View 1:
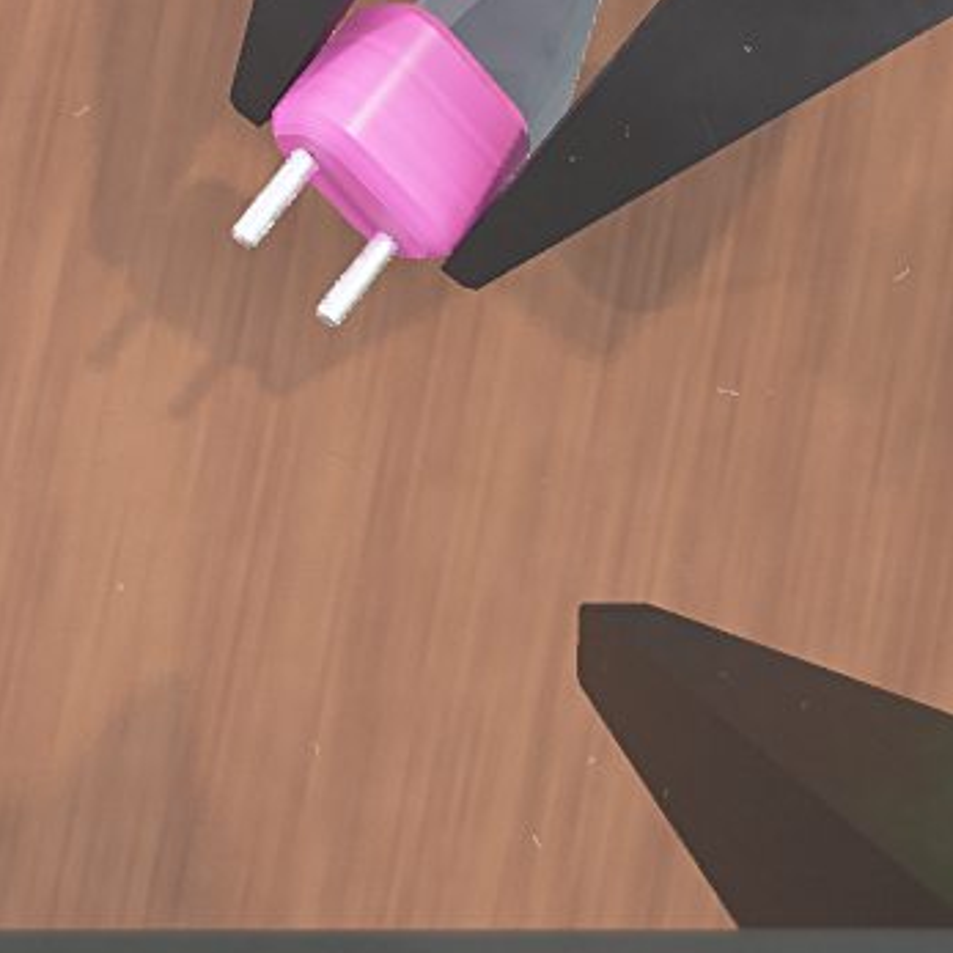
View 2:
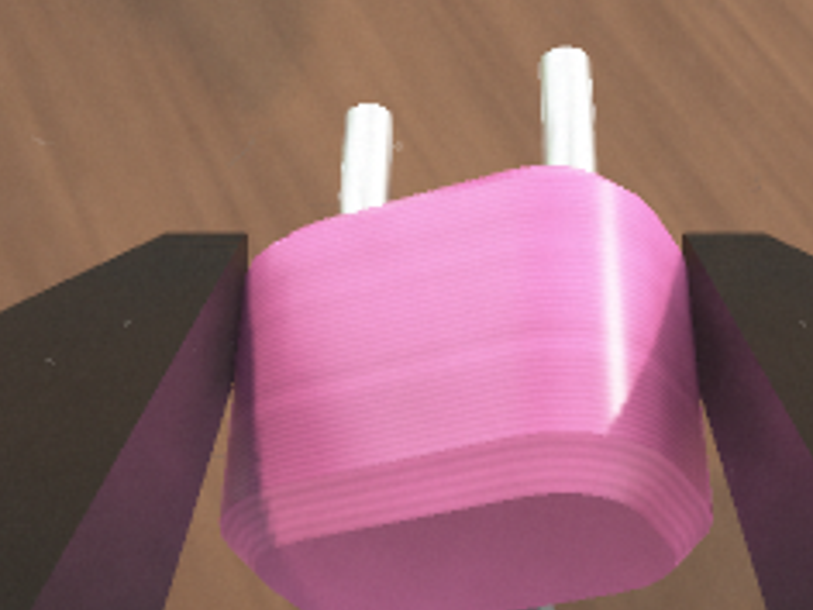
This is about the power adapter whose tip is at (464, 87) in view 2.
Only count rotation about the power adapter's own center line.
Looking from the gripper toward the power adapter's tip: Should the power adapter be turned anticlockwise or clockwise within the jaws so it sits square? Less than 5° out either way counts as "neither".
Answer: Clockwise

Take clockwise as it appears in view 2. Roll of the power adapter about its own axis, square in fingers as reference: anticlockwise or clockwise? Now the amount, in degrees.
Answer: Anticlockwise, 25°
